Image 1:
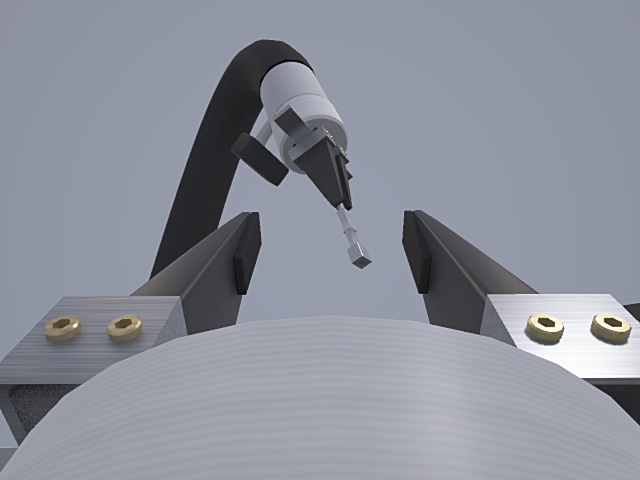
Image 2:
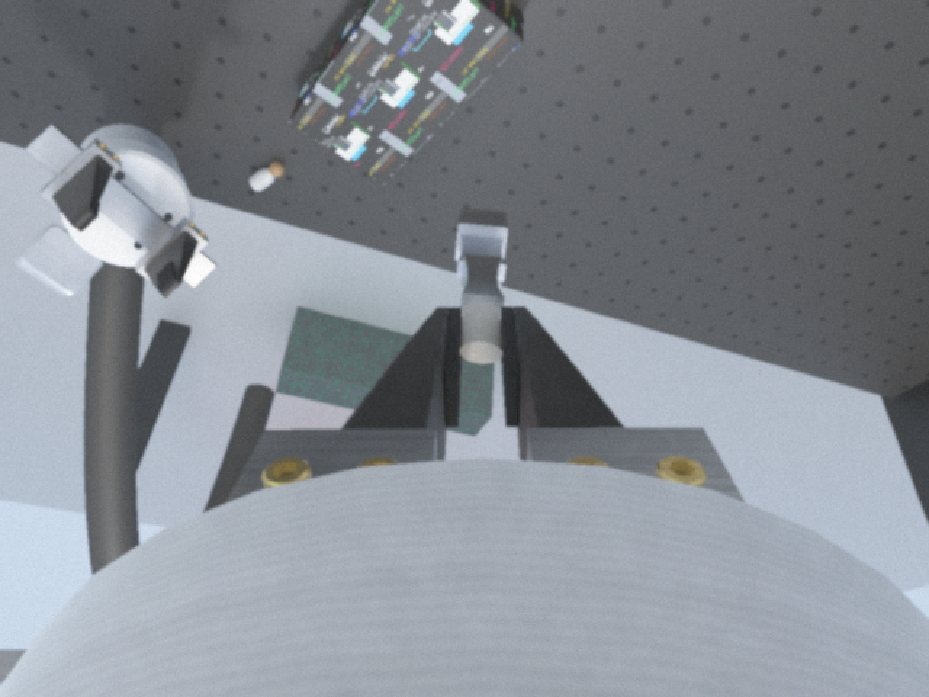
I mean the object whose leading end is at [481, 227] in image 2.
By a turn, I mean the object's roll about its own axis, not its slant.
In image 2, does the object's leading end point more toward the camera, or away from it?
away

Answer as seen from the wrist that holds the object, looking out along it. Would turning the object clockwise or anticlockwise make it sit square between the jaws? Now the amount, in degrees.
anticlockwise, 6 degrees

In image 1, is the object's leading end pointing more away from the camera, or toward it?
toward
